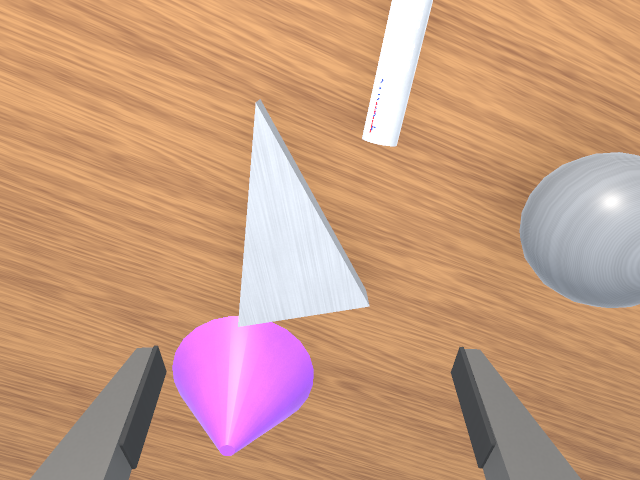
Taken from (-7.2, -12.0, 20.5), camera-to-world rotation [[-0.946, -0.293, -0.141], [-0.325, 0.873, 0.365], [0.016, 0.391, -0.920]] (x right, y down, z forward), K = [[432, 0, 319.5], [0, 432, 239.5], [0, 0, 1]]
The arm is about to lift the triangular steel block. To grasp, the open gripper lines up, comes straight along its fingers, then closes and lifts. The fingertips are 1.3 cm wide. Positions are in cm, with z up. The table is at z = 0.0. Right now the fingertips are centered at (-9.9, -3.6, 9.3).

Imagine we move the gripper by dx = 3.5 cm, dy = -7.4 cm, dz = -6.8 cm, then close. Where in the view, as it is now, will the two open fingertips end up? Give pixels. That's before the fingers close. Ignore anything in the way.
(166, 74) and (405, 78)

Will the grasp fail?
Yes

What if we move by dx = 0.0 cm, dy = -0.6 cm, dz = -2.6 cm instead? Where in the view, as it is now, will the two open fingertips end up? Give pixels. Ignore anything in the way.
(188, 300) and (439, 302)

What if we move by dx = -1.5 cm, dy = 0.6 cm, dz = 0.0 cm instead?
(204, 384) and (486, 385)

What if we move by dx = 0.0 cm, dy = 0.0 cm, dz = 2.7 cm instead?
(129, 426) and (485, 426)

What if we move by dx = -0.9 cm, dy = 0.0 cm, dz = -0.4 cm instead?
(193, 356) and (474, 357)
